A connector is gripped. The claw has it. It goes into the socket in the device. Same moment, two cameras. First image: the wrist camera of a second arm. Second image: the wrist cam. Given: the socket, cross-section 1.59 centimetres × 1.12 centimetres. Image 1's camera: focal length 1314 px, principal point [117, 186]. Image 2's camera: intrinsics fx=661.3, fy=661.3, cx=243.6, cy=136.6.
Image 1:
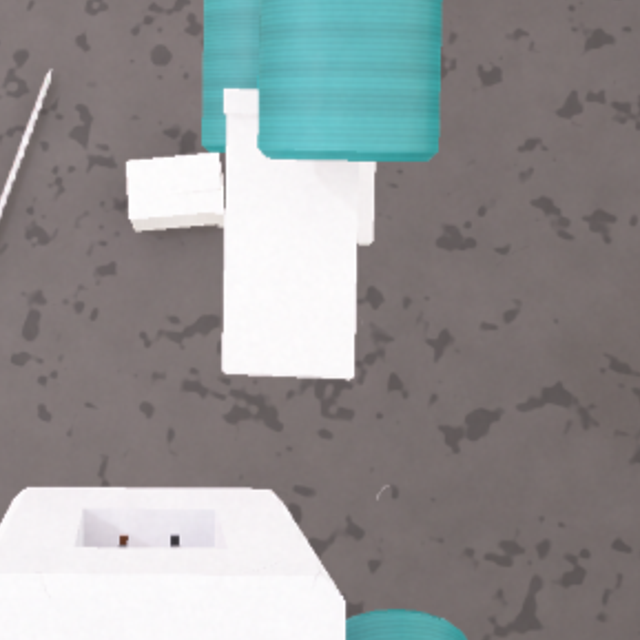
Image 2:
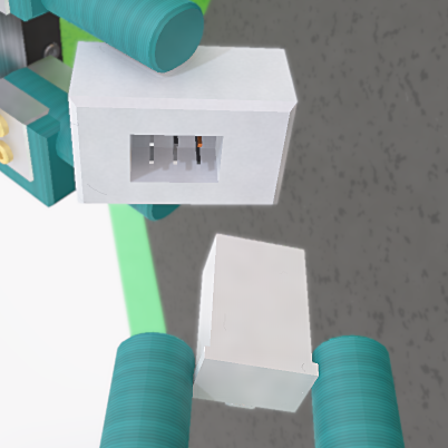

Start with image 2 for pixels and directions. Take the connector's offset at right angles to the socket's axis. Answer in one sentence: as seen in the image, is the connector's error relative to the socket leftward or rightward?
Its error is rightward.
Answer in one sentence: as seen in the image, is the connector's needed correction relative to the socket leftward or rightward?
Its needed correction is leftward.
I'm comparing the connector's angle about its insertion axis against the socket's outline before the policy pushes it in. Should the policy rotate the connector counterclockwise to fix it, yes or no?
Yes.
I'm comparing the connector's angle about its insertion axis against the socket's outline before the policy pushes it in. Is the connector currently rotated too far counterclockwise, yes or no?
No.
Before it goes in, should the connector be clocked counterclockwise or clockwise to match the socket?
counterclockwise
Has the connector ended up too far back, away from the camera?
Yes
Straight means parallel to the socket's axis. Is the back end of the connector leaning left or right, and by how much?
Left, 6.1°
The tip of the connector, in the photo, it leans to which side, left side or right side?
right
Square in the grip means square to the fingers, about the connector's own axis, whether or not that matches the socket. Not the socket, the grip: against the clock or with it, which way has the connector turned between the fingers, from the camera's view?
with
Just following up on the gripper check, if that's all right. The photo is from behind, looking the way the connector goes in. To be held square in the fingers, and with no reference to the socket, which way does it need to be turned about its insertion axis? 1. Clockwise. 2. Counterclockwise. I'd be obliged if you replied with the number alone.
2
